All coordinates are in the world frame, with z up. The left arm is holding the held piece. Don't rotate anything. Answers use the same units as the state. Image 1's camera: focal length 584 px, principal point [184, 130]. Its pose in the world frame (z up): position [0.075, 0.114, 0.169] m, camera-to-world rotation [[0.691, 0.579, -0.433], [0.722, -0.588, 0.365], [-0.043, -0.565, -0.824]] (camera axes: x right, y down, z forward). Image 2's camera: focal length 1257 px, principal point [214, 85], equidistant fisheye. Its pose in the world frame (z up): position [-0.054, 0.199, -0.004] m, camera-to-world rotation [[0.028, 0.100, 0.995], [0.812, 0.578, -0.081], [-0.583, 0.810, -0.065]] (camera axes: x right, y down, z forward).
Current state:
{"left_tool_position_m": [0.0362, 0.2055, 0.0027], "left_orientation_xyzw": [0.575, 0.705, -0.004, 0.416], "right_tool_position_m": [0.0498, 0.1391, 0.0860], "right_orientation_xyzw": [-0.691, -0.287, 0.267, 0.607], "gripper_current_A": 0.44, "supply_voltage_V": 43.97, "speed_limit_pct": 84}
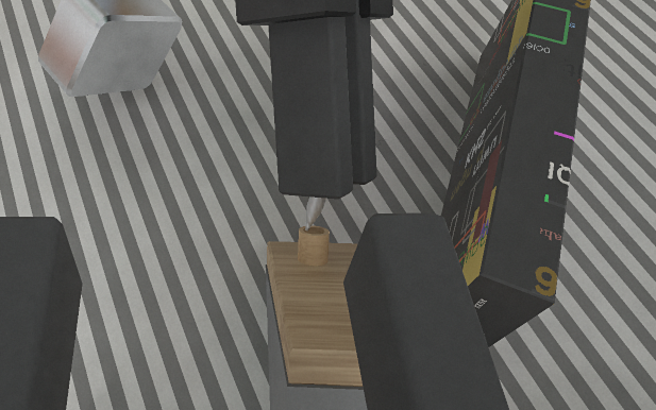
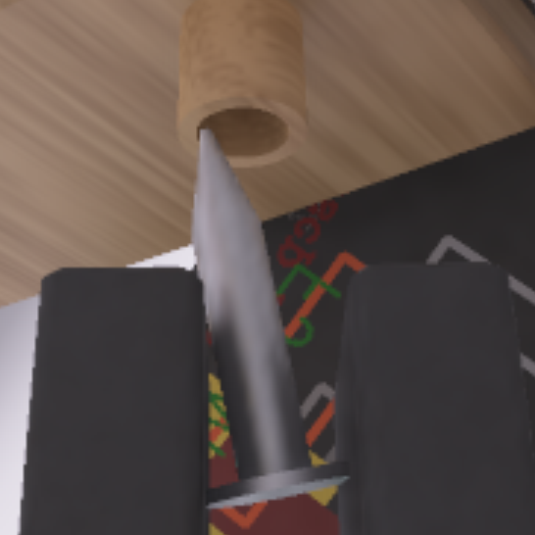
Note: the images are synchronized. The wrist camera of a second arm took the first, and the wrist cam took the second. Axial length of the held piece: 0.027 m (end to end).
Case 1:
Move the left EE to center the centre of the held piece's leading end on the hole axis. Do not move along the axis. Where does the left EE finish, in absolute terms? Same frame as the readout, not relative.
[0.0373, 0.2081, 0.0016]
